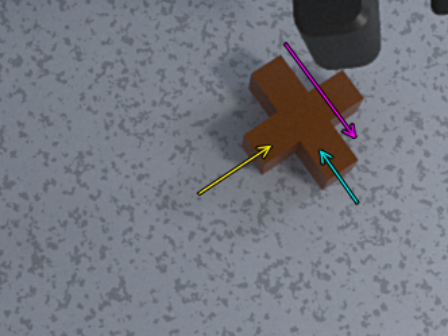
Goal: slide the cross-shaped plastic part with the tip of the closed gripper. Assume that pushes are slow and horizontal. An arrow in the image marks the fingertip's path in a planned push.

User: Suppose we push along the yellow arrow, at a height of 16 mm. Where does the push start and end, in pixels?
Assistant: From [199, 193] to [269, 146]

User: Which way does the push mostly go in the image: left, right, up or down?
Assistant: right

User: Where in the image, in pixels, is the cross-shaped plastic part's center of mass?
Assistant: [301, 123]

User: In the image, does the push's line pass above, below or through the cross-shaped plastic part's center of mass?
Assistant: Through it

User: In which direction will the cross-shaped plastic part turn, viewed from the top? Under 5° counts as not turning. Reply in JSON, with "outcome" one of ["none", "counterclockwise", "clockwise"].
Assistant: {"outcome": "none"}
